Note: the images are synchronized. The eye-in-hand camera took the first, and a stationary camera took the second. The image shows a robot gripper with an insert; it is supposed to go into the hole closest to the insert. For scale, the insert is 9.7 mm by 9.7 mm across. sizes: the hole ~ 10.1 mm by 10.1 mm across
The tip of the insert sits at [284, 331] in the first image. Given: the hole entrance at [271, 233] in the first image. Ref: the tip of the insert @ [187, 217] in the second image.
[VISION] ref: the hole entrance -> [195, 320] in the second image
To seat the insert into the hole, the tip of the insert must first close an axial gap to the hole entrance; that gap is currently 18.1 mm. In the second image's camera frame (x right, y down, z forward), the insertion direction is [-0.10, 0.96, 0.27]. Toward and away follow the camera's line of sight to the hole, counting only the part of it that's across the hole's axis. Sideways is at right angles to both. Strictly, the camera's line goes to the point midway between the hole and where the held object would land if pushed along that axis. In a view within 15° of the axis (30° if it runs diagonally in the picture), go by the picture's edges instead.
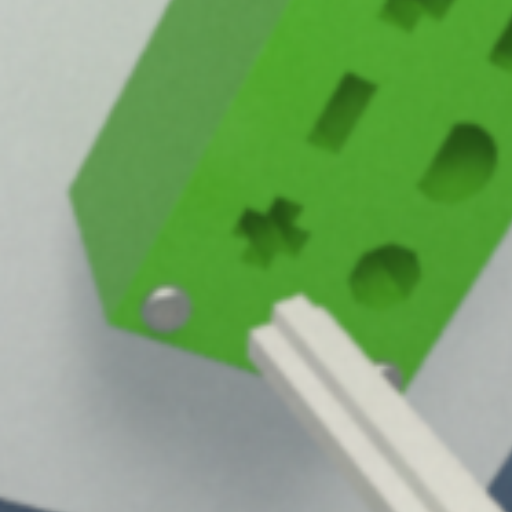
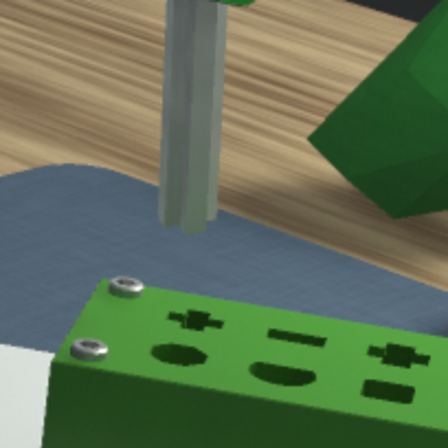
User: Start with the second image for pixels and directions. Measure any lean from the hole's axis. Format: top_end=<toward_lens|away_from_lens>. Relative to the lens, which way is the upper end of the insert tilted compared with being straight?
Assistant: top_end=toward_lens
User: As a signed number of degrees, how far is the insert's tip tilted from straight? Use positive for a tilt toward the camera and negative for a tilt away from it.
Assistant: -19°
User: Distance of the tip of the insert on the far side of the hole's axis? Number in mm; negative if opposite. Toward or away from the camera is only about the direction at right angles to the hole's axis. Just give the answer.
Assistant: 2.2
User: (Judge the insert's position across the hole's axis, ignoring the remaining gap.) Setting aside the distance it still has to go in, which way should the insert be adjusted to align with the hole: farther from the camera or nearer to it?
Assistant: Nearer
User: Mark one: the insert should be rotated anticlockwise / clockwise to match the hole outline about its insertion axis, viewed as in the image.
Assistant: clockwise
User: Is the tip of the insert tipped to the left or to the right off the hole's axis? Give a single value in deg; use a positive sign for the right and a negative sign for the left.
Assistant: 3
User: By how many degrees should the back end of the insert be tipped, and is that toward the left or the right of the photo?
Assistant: 3°, toward the right.
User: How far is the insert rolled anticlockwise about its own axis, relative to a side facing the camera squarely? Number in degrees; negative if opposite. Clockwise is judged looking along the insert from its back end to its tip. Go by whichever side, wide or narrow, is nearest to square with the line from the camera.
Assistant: 20
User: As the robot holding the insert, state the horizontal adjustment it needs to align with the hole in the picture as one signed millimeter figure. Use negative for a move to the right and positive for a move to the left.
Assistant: -3.7 mm
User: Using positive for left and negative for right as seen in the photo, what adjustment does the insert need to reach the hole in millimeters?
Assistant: -3.7 mm
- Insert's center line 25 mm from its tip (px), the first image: [410, 481]
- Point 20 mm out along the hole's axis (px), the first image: [318, 317]
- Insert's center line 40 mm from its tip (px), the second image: [196, 27]
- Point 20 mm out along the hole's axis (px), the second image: [208, 213]
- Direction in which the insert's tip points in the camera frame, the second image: [-0.01, 0.83, 0.56]
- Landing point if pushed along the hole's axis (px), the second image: [175, 313]
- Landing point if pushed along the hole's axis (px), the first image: [245, 254]
